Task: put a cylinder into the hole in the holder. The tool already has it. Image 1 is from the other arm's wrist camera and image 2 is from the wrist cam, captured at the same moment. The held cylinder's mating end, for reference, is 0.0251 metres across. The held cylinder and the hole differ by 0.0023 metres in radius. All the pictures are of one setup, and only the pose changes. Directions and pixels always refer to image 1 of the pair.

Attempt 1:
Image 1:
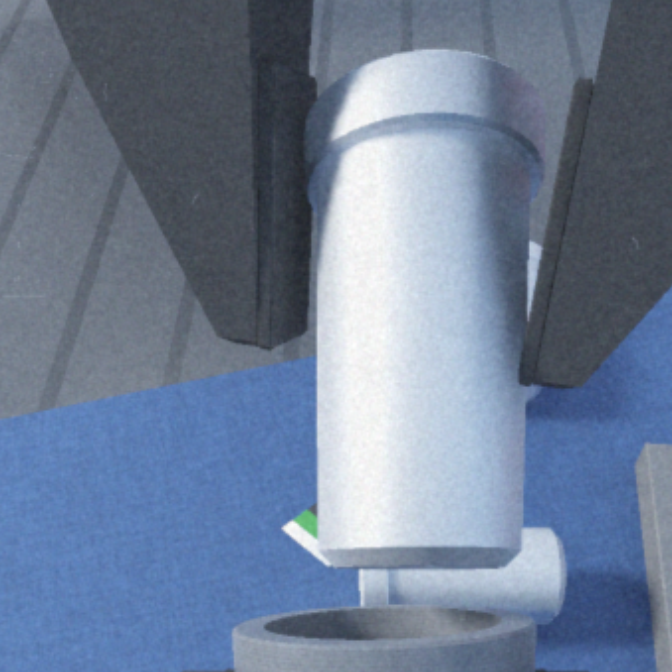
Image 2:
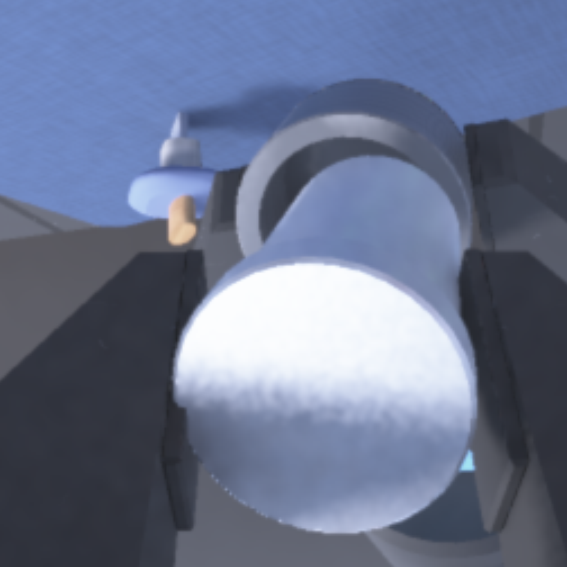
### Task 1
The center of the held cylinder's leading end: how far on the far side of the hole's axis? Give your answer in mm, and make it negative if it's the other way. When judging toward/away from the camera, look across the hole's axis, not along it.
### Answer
1.0

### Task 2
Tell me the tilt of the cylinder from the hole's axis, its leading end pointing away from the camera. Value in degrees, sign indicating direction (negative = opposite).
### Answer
-5

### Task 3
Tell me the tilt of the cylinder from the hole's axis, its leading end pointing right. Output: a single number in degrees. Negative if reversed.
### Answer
-2

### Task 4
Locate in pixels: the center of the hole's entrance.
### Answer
(382, 621)

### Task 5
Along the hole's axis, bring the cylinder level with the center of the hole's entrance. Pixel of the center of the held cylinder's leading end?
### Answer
(419, 619)

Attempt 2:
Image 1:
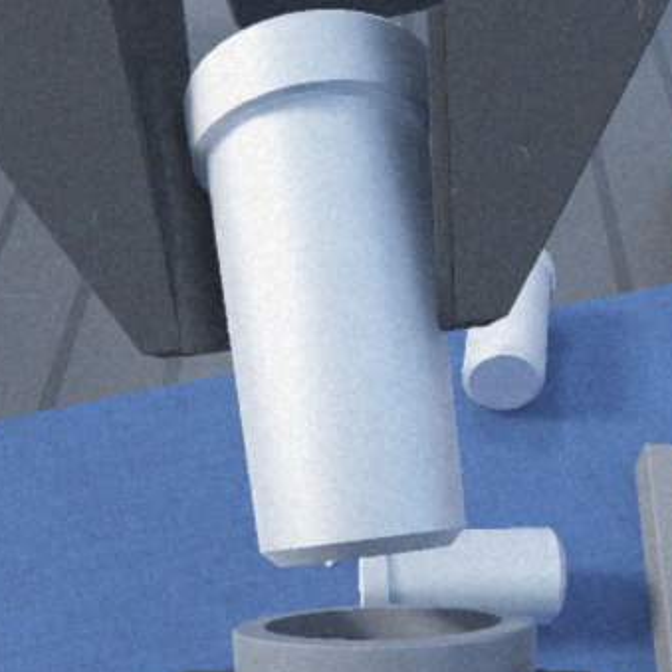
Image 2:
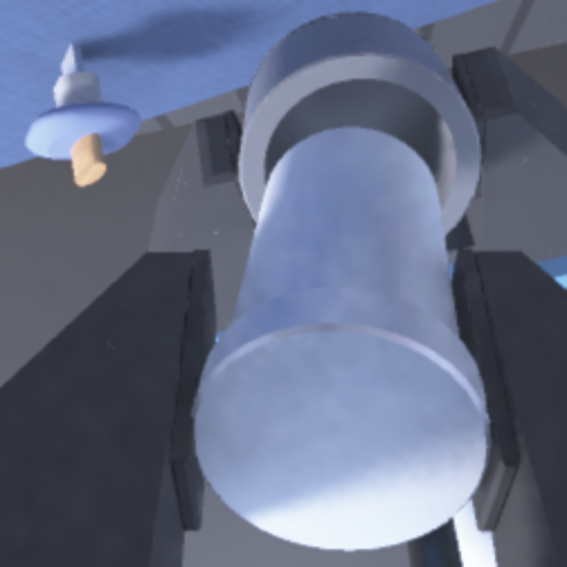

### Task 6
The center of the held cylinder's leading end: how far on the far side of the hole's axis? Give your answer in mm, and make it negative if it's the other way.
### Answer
-0.8

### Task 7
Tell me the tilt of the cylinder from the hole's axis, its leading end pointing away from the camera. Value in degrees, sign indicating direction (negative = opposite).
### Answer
-1

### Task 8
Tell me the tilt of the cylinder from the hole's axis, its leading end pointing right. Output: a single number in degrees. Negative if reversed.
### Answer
5

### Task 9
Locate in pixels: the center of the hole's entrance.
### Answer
(382, 621)

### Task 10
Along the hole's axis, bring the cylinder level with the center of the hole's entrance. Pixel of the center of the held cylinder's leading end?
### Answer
(366, 622)

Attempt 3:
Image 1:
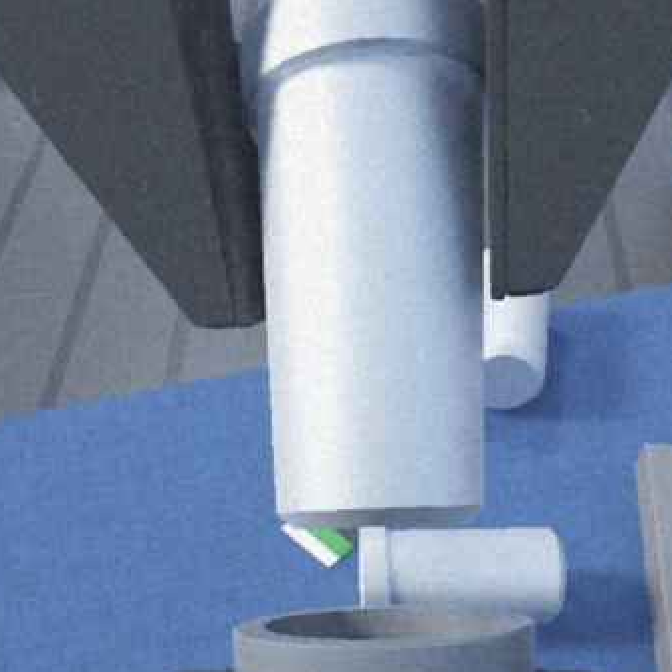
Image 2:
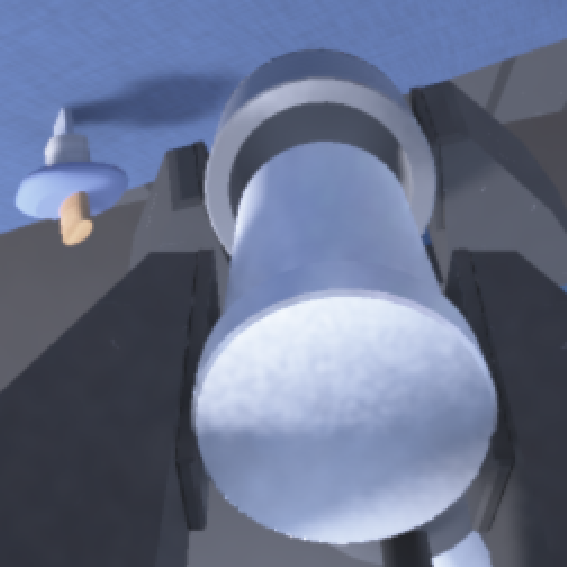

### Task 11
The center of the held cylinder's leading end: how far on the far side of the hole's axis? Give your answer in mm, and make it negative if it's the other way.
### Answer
0.0

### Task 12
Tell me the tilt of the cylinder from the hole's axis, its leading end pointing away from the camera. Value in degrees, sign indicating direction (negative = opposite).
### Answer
0

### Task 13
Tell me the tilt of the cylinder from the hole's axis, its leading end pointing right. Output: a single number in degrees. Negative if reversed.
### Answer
0

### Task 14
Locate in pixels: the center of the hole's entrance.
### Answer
(382, 621)

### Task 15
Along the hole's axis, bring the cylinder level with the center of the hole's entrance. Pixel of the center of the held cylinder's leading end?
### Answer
(382, 621)
